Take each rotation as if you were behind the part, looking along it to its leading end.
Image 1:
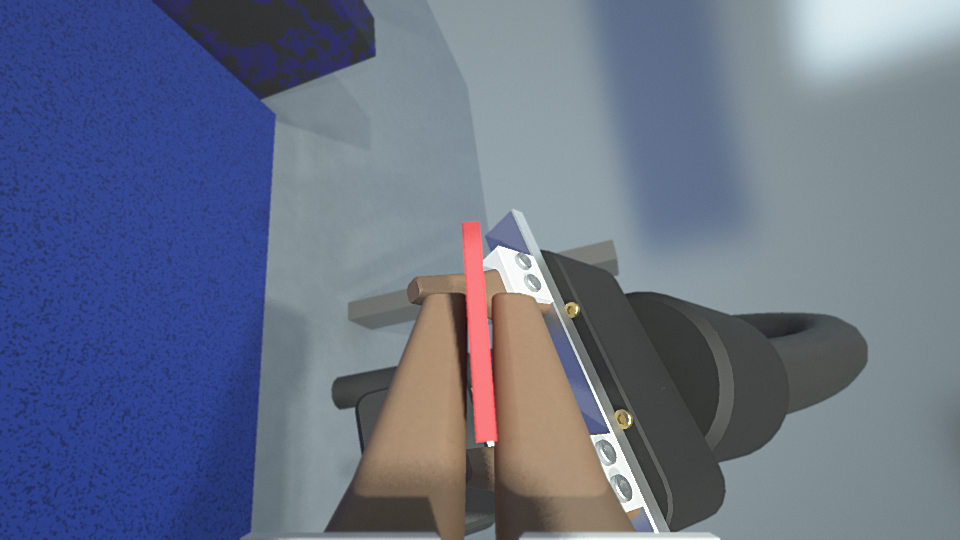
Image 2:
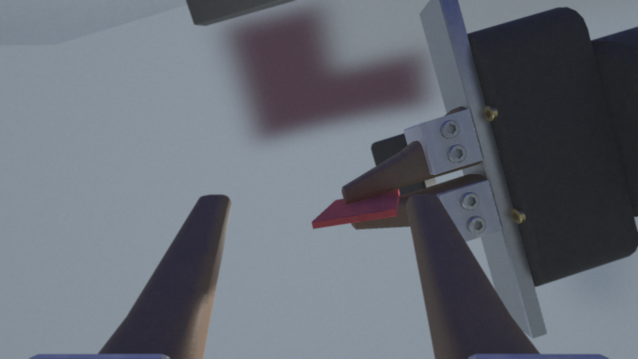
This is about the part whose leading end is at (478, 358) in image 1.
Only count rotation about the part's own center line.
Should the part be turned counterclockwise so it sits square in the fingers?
No
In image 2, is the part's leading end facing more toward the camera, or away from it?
Toward
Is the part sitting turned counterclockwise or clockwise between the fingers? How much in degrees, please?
4.1° counterclockwise
